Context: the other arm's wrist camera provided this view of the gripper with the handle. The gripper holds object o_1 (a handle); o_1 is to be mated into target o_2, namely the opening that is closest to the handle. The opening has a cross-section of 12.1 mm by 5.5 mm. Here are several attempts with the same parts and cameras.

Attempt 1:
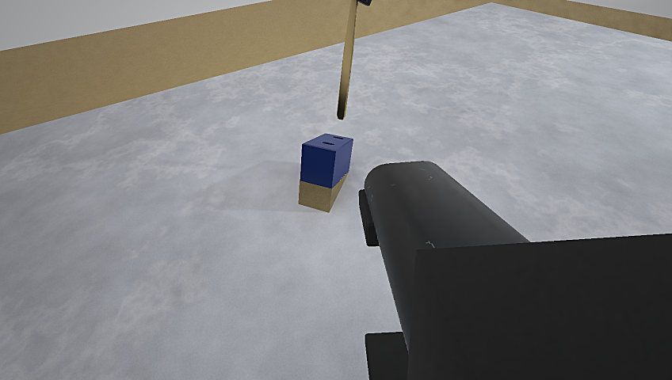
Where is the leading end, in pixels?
x=340, y=119

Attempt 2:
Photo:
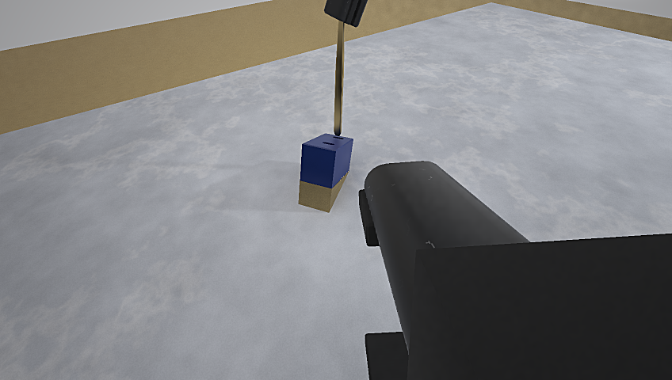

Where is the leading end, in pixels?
x=337, y=135

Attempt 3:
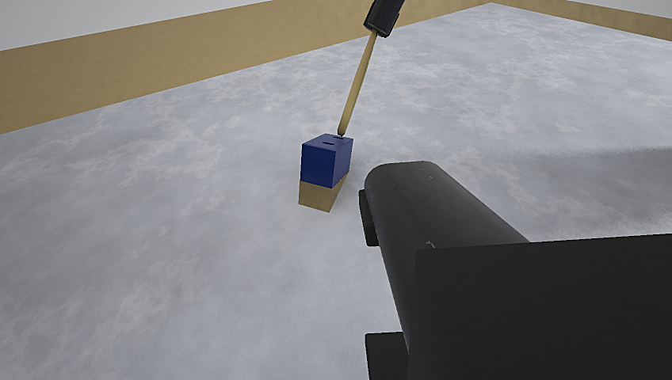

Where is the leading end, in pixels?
x=339, y=135
